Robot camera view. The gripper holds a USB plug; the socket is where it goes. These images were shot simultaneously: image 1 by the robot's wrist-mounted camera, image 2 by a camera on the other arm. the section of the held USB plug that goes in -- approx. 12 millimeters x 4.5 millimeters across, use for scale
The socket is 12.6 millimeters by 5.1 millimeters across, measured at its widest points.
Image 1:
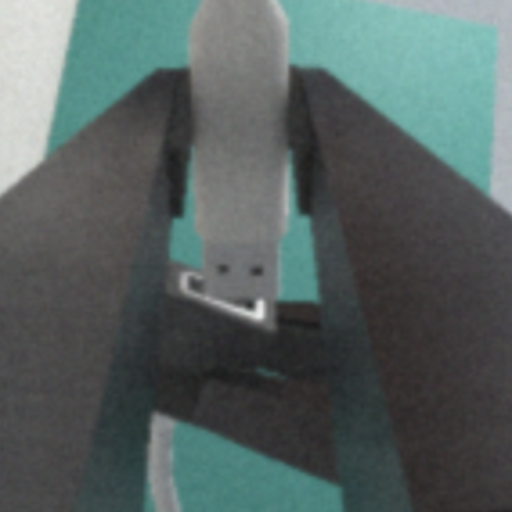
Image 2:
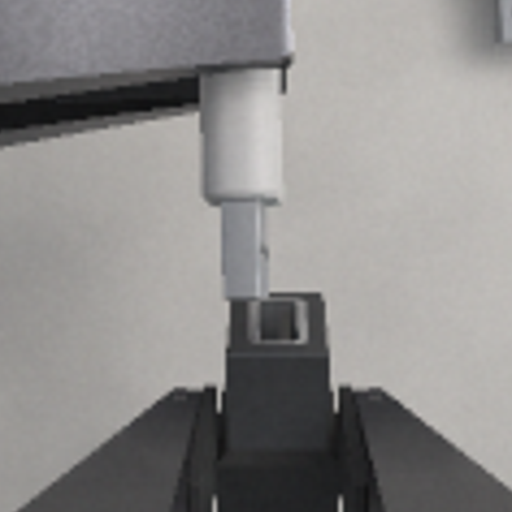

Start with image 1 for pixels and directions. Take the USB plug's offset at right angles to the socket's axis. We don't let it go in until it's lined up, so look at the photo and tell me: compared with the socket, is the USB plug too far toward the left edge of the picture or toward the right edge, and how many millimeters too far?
Toward the right edge, 2.7 mm
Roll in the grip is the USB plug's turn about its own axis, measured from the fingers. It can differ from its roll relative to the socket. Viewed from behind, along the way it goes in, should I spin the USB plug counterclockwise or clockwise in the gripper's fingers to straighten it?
counterclockwise
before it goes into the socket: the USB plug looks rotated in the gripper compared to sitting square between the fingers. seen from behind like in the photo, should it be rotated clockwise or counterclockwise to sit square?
counterclockwise
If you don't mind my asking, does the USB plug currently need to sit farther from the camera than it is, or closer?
farther
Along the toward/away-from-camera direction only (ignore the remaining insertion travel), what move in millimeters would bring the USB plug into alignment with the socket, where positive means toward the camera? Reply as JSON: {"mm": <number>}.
{"mm": -3.2}
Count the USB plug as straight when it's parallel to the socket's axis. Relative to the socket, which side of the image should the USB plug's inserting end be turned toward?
Left
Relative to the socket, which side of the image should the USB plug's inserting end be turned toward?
Left
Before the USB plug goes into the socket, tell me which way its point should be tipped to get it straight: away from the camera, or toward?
Toward
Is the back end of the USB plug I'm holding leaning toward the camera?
Yes.
